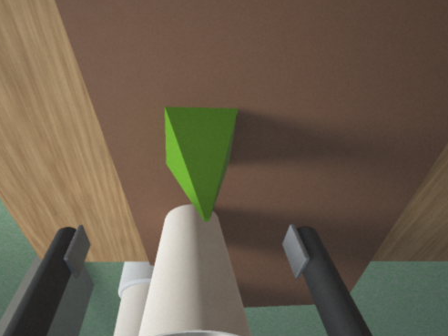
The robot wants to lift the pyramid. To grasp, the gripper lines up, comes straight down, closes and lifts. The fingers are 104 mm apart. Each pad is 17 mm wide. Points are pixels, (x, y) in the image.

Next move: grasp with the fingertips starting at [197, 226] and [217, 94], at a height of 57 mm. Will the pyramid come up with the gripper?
Yes.
